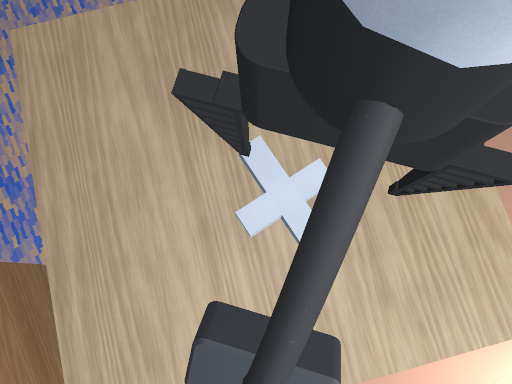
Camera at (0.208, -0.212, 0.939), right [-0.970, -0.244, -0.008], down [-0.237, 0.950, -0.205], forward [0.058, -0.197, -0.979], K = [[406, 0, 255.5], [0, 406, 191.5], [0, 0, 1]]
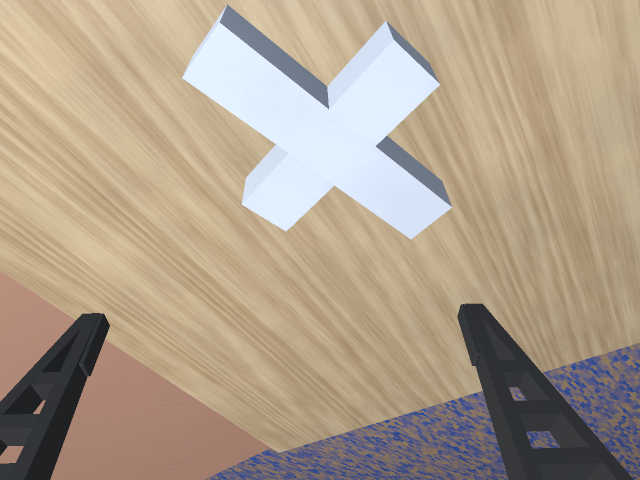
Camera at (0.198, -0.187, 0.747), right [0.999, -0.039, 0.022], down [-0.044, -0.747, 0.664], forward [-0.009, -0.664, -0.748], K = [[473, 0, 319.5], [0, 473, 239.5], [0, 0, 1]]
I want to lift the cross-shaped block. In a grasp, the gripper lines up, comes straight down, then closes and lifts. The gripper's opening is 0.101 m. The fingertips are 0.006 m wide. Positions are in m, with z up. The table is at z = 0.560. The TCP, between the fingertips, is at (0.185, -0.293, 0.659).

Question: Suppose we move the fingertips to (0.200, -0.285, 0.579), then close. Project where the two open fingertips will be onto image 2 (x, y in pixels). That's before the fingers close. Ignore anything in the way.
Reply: (201, 148) and (451, 142)

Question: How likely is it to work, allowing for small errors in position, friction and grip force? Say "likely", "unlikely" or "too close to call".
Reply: too close to call

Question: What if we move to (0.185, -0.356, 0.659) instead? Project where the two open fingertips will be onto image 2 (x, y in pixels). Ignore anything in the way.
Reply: (164, 426) and (432, 418)
